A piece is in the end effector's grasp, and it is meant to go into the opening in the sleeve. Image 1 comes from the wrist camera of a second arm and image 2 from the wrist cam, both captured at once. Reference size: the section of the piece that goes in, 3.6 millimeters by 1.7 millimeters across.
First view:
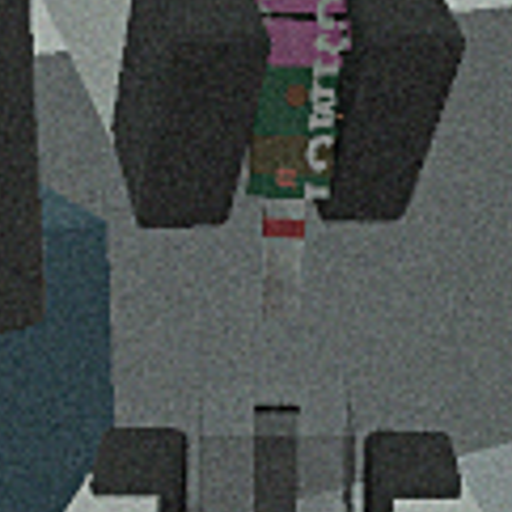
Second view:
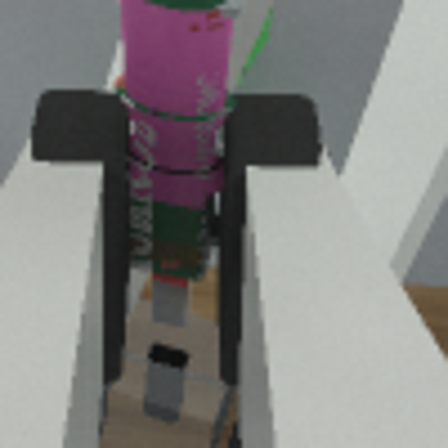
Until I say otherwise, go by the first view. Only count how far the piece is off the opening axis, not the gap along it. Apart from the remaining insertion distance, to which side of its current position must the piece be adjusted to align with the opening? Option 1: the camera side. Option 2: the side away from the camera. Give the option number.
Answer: 1
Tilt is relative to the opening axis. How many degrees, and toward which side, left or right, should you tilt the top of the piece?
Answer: 3 degrees, left
